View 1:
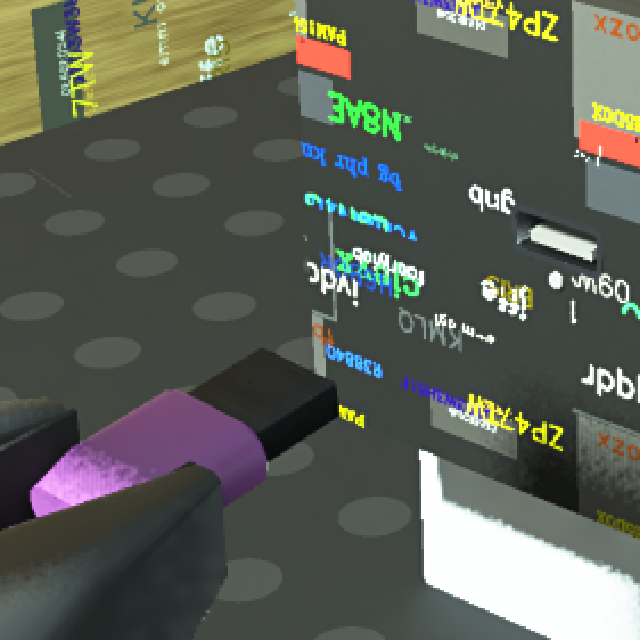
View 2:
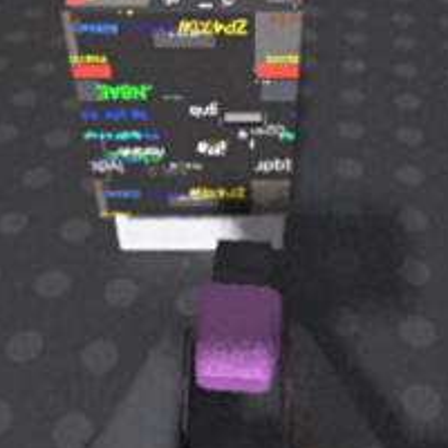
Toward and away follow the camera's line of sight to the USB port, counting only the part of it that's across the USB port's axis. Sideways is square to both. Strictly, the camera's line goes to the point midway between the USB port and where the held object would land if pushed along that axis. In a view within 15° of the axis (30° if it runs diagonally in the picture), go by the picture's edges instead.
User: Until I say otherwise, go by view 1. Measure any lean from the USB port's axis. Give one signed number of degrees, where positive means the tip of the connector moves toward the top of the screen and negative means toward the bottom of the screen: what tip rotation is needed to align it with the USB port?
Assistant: -2.4
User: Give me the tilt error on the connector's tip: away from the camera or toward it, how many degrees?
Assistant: Toward the camera, 7.3°
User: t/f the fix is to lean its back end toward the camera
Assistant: true
